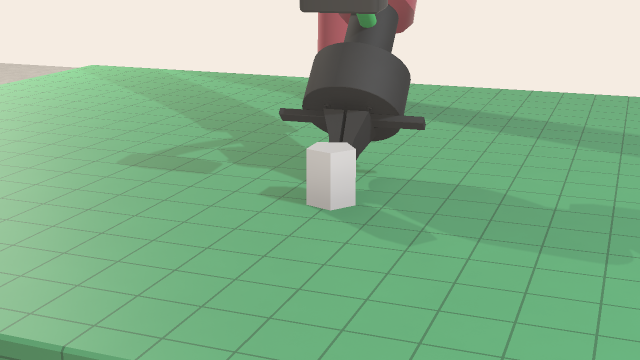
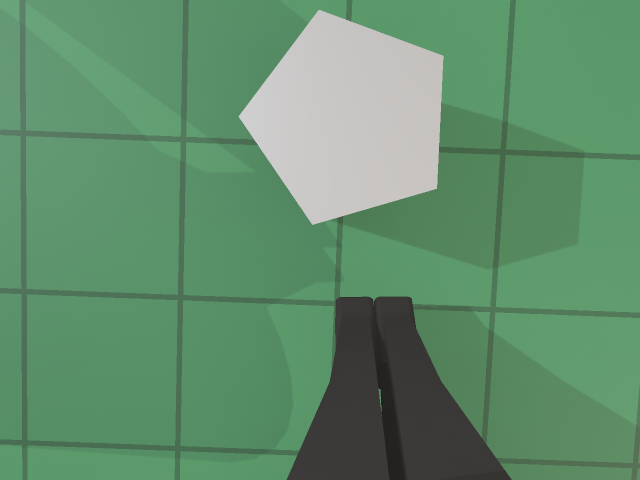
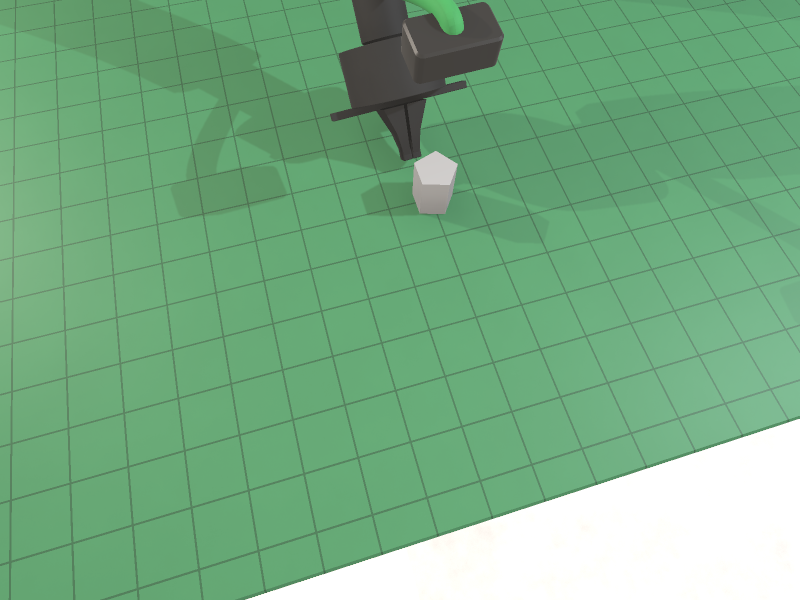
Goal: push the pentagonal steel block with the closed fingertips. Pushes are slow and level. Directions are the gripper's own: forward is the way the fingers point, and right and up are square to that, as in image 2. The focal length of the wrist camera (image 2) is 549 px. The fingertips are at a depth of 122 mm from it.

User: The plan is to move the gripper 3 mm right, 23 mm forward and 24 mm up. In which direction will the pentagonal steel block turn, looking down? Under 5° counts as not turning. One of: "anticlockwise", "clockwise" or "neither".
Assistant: anticlockwise

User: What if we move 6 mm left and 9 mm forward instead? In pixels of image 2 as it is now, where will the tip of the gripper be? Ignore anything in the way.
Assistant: [345, 280]

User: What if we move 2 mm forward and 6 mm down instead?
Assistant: [369, 319]

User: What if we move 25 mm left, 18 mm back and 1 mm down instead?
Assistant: [256, 391]

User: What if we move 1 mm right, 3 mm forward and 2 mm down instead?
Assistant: [374, 307]

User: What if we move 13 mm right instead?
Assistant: [430, 311]

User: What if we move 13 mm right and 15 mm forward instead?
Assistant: [421, 260]
